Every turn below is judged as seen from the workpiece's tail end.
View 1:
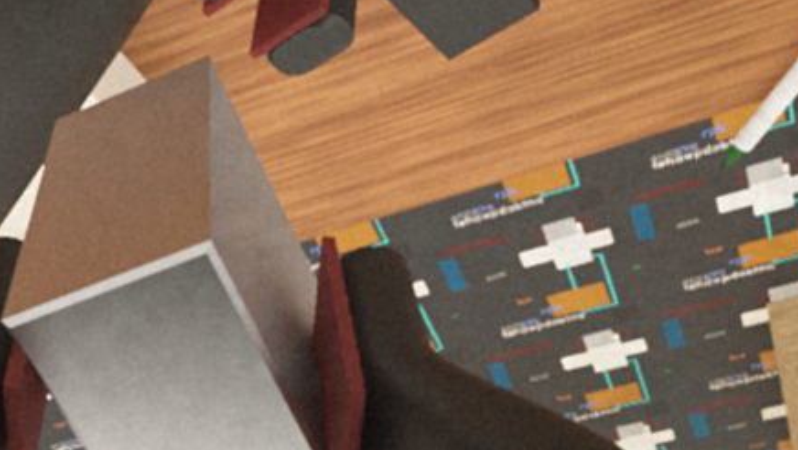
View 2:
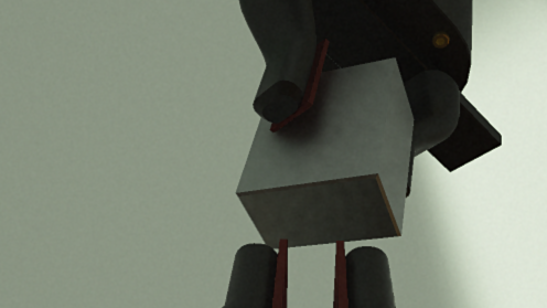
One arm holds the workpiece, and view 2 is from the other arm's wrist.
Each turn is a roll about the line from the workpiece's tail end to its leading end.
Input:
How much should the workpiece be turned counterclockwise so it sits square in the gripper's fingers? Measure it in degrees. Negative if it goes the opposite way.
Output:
-26
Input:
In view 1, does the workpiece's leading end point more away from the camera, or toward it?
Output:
away
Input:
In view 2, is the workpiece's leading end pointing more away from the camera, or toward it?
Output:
toward
